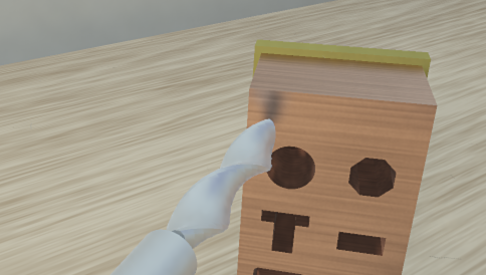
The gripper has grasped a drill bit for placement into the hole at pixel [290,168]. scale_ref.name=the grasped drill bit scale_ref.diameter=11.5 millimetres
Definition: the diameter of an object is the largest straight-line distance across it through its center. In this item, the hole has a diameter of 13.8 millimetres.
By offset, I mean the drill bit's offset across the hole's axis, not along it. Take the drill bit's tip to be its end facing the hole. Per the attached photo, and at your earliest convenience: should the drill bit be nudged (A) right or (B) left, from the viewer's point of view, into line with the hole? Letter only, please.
A
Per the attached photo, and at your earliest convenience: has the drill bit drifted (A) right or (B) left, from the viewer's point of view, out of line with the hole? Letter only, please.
B
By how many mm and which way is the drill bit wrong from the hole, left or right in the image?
7.9 mm left
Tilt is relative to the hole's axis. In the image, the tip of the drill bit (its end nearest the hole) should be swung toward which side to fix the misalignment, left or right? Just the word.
left
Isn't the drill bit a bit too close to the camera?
Yes
